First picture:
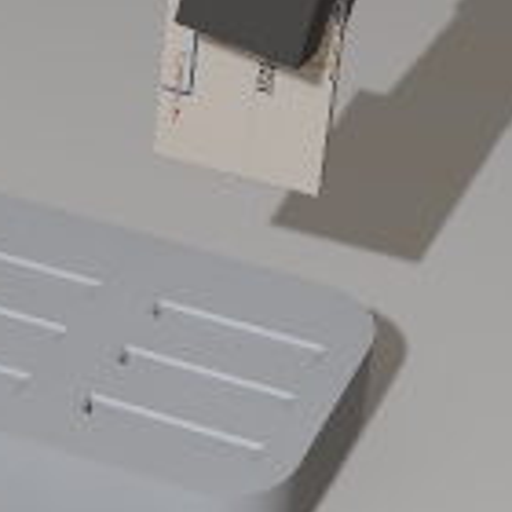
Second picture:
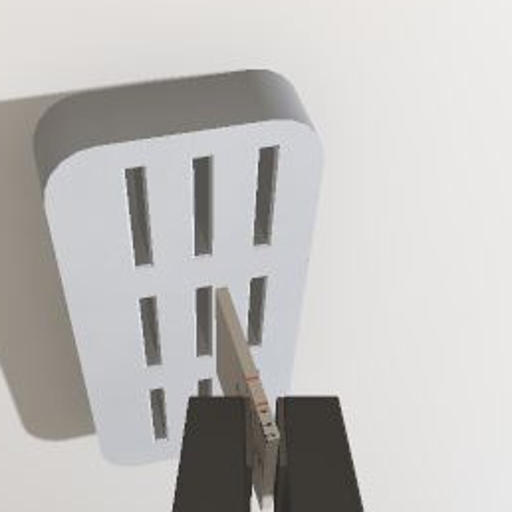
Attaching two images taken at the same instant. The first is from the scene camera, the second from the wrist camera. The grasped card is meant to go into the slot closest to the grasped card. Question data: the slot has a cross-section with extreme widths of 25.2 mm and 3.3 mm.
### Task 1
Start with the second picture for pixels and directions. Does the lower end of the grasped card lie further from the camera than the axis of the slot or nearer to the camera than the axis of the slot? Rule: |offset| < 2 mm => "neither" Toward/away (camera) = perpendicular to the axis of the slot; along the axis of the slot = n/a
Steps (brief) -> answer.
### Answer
The second picture: leading end at [221, 332], slot at [202, 211]
The first picture: leading end at [237, 172], slot at [204, 377]
Let g be the gap along the axis, d the offset away from the second picture's camera, and s the offset to the right in the second picture
s ≈ -4.2 mm
In the second picture it looks 21.1 mm out along the axis: 0.68 g + 0.73 d + 0.01 s = 21.1
In the first picture it looks 1.3 mm across the axis (right is positive): -1.0 d - 0.05 s = 1.3
Solving: g = 32.3 mm, d = -1.1 mm
Answer: neither
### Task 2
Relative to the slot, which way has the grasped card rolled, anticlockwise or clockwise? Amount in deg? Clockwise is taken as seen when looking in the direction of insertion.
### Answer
anticlockwise, 1 degree
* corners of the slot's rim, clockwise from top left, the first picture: [127, 347], [291, 396], [283, 408], [118, 359]
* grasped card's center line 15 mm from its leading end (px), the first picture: [248, 78]
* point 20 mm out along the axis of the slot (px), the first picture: [217, 261]
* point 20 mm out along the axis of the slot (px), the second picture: [227, 280]
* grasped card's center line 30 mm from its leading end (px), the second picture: [266, 467]
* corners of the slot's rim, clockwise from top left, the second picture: [193, 160], [210, 158], [209, 255], [195, 258]
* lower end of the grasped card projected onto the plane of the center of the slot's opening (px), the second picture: [181, 214]
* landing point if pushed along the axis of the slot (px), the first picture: [215, 361]
